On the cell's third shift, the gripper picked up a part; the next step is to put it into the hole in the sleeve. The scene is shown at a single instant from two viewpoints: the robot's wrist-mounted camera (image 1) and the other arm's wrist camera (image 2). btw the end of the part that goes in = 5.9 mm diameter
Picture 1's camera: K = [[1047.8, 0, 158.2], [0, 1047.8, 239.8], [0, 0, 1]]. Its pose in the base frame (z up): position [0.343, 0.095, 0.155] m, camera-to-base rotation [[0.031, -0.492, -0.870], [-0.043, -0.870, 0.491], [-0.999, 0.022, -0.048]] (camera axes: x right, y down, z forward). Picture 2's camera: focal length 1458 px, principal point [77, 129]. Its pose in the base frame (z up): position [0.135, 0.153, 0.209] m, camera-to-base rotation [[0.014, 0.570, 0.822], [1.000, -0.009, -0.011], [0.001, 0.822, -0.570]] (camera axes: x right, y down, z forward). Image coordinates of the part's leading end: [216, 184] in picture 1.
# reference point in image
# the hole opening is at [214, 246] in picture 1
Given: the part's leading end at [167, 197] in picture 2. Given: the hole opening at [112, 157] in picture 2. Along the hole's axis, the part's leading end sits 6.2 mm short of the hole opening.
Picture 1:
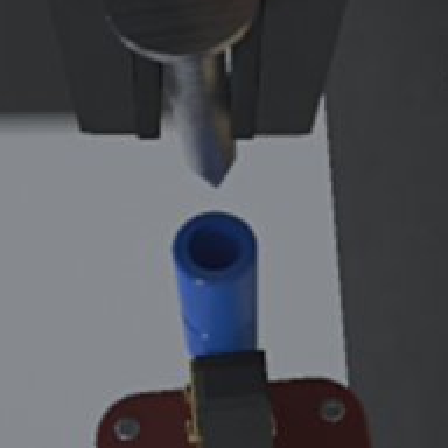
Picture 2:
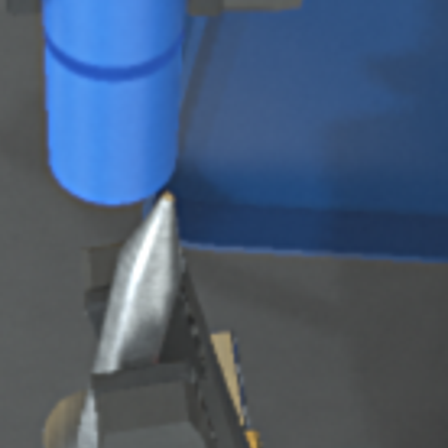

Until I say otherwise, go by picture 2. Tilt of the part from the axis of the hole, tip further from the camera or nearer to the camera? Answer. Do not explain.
Further
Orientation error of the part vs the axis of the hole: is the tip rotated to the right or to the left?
Right
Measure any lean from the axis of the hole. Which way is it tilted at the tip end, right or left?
right
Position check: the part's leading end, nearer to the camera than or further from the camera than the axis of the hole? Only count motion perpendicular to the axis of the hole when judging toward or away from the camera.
Further
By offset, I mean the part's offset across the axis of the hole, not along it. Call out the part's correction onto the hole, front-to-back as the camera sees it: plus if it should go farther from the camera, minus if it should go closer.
-1.0 mm
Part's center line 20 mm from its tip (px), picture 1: [201, 102]
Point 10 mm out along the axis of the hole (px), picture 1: [211, 203]
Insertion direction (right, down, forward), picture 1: [0.08, 0.49, 0.87]
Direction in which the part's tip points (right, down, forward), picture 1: [0.12, 0.36, 0.93]
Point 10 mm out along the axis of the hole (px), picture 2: [112, 231]
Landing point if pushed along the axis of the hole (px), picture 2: [170, 150]
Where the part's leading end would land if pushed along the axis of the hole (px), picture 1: [218, 212]
